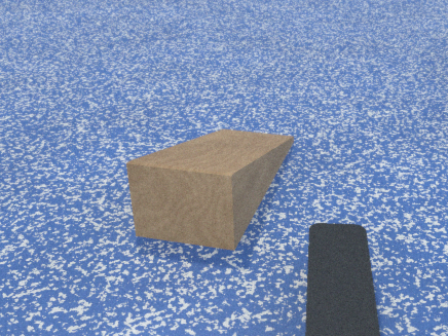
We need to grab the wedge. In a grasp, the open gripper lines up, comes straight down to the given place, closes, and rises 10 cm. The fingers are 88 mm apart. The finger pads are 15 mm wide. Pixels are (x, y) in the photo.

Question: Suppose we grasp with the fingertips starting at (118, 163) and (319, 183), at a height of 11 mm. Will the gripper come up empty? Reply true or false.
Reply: false
